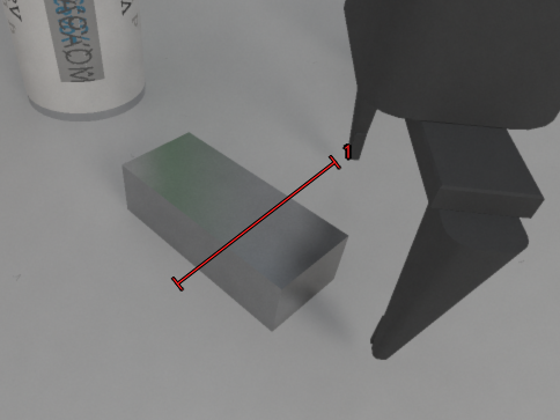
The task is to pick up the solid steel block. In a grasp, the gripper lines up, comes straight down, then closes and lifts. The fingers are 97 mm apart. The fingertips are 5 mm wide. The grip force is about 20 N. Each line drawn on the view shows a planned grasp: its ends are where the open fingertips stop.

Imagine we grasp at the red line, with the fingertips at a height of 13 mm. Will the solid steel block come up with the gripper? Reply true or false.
true
